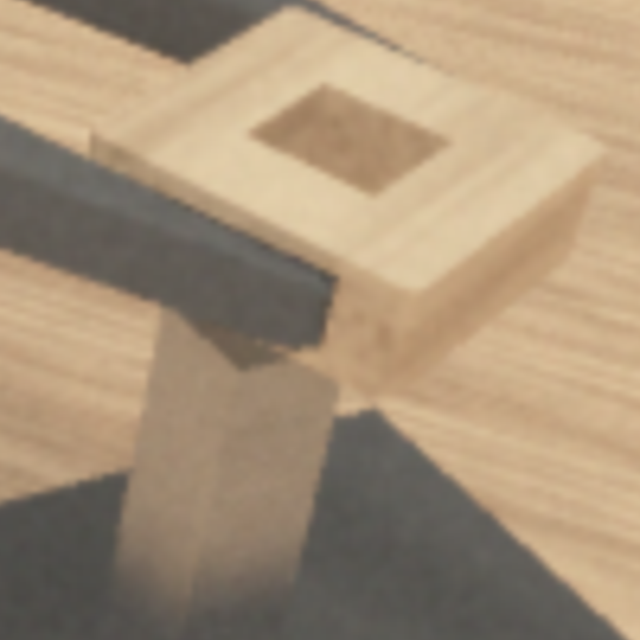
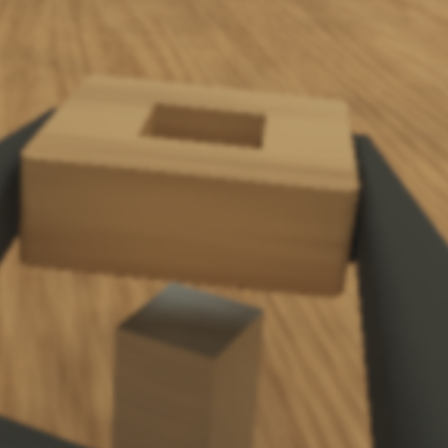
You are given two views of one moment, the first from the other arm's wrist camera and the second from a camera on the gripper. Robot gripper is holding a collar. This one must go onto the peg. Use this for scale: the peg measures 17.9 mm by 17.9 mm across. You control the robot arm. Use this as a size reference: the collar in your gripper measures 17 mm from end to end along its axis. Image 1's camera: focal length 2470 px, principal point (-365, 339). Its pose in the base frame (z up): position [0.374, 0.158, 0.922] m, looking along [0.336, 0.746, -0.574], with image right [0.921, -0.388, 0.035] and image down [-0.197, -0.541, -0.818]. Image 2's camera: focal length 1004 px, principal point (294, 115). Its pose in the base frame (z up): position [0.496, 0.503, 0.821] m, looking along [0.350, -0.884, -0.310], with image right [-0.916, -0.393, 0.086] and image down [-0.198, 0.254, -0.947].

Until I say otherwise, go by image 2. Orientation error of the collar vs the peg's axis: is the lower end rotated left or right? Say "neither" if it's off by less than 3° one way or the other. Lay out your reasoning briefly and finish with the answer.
Lower end at (197, 220)
10 mm back along its center line: (202, 163)
If it were straight, that would be at (200, 164)
The difference has a component of 1.5 px right
At about 6.22 px/mm, that's 1.5 / 6.22 = 0.2 mm
Its back end leans asin(0.2 / 10) = 1° that way, so its lower end points left
Answer: neither
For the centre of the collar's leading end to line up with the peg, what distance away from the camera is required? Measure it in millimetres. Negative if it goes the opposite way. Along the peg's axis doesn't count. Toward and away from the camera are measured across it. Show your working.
Image 2: lower end at (197, 220), peg at (192, 318)
Image 1: lower end at (321, 246), peg at (256, 321)
Let g be the gap along the axis, d the offset away from image 2's camera, and s the offset to the right in image 2
s ≈ -0.2 mm
In image 2 it looks 15.8 mm out along the axis: 0.87 g + 0.5 d = 15.8
In image 1 it looks 5.9 mm across the axis (right is positive): 0.93 d - 0.37 s = 5.9
Solving: g = 14.6 mm, d = 6.3 mm
Answer: -6.3
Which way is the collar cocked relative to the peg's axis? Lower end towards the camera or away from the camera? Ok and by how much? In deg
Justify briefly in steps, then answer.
Lower end at (197, 220)
10 mm back along its center line: (202, 163)
If it were straight, that would be at (200, 164)
The difference has a component of 0.6 px away from the camera
At about 2.24 px/mm, that's 0.6 / 2.24 = 0.3 mm
Its back end leans asin(0.3 / 10) = 2° that way, so its lower end points towards the camera
Answer: Towards, 2°
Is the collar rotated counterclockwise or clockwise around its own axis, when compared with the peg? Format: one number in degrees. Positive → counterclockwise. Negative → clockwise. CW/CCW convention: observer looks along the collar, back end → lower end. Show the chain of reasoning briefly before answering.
Across its lower end, its midline runs from (54, 205) to (339, 235)
Matched to the peg, that would run from (77, 187) to (330, 256)
So it's rolled about 22° counterclockwise
Answer: 22
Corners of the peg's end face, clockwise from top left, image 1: (163, 299), (273, 274), (352, 344), (238, 371)
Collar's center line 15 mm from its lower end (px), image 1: (346, 149)
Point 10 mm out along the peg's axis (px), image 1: (270, 259)
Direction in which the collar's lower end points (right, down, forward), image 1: [-0.04, 0.80, 0.60]
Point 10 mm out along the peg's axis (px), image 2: (195, 263)
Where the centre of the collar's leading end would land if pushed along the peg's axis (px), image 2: (192, 299)
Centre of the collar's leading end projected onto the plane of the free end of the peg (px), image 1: (299, 339)
